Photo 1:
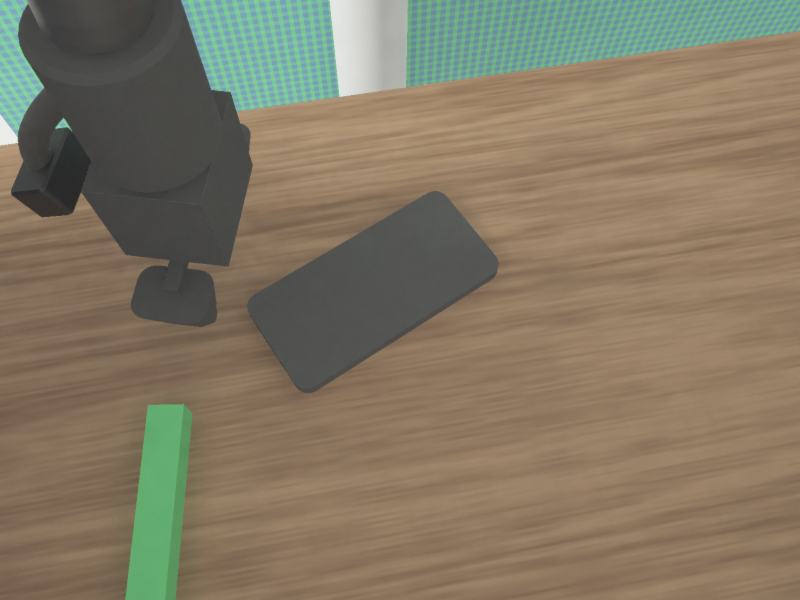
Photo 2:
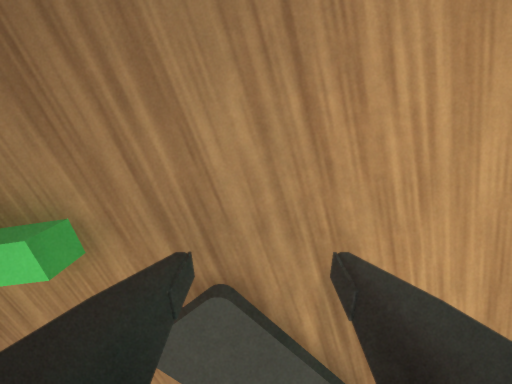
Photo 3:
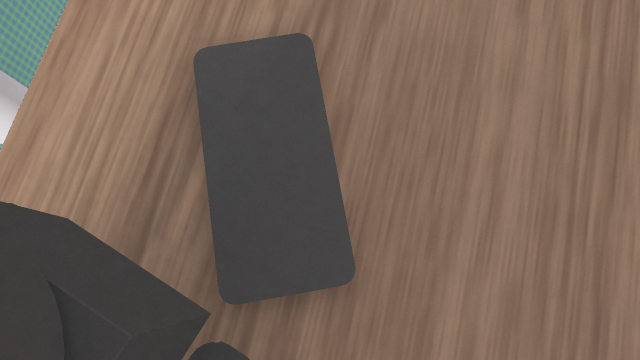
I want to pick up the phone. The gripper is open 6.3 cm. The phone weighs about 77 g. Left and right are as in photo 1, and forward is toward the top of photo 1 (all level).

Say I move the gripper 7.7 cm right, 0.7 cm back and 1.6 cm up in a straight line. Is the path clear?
Yes.
